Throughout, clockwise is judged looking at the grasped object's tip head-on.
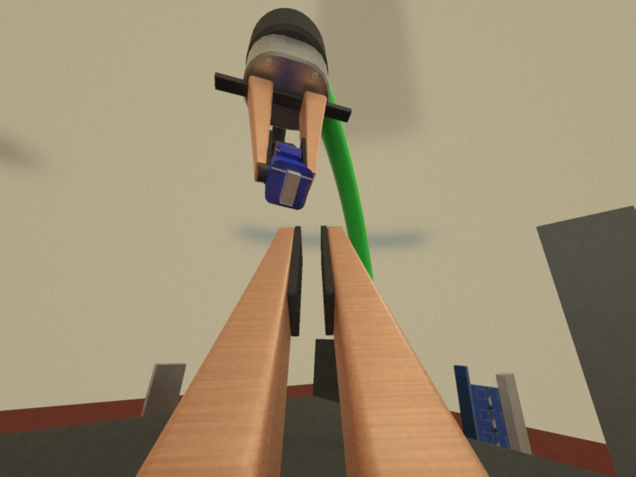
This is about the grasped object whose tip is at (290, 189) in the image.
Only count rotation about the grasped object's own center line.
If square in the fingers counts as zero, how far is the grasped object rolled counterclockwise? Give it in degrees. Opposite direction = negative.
-6
